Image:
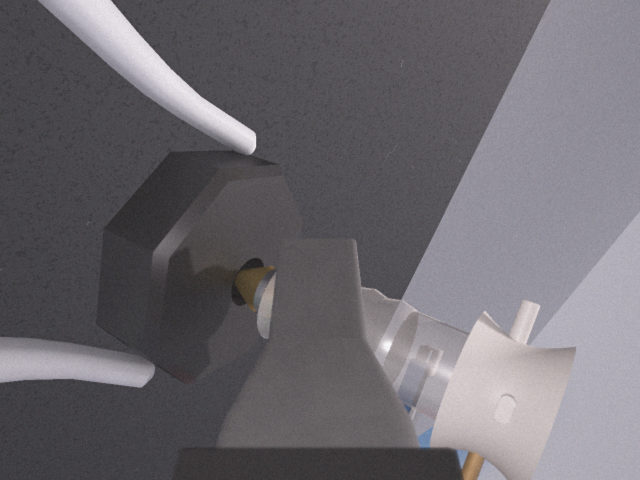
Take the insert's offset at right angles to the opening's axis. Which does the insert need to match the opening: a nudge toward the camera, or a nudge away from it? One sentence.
It needs a nudge away from the camera.

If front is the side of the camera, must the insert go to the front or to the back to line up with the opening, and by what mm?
To the back, 4.1 mm.

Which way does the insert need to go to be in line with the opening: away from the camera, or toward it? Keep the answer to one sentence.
It needs to go away from the camera.
